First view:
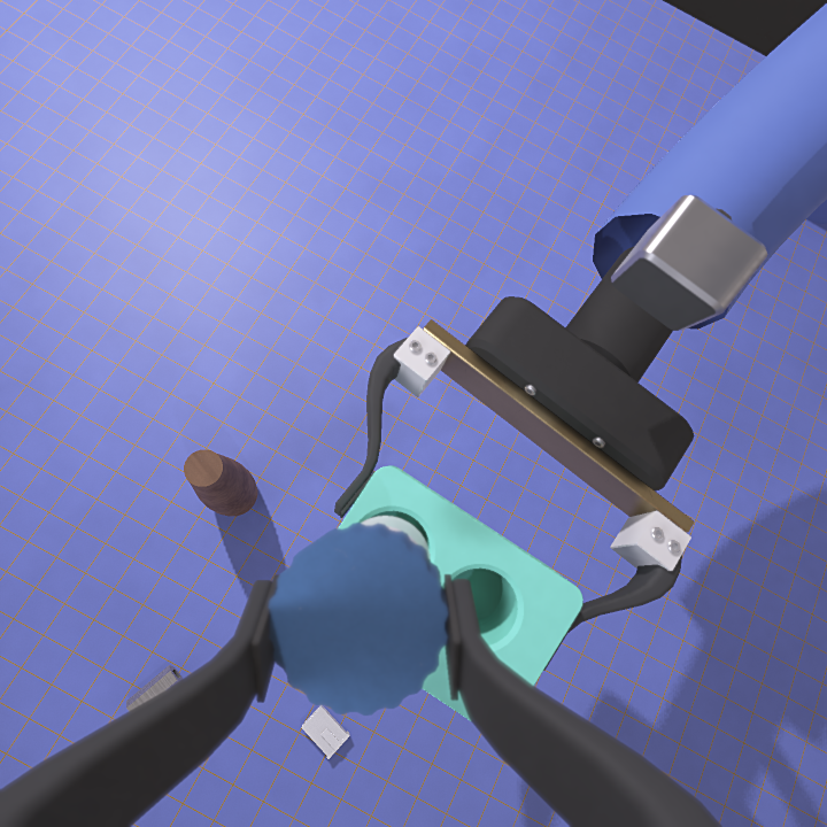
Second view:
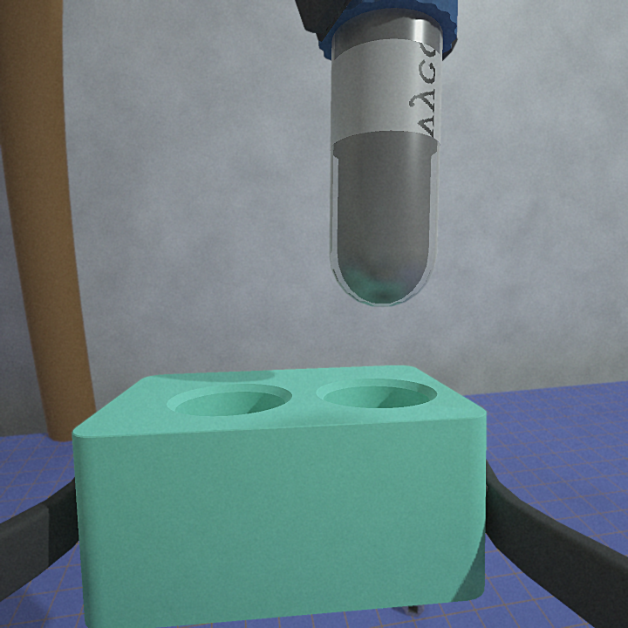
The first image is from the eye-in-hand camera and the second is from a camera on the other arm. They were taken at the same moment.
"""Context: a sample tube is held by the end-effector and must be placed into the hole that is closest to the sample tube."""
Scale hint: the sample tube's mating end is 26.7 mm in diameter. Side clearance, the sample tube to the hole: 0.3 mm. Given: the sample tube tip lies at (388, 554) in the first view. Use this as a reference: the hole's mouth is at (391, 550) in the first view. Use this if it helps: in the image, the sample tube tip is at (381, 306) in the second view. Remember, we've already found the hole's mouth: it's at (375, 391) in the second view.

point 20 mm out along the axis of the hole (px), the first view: (390, 559)
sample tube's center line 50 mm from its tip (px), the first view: (372, 588)
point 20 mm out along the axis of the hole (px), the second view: (374, 314)
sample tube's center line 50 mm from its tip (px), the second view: (385, 104)
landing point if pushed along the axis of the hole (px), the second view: (382, 392)
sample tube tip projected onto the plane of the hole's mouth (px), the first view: (390, 544)
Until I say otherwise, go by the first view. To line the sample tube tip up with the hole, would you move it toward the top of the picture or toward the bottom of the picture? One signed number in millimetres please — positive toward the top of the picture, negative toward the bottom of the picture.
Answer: -1.8
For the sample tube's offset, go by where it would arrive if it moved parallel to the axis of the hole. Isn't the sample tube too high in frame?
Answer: Yes
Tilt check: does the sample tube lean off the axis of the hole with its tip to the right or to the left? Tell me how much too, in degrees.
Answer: right, 2.5°
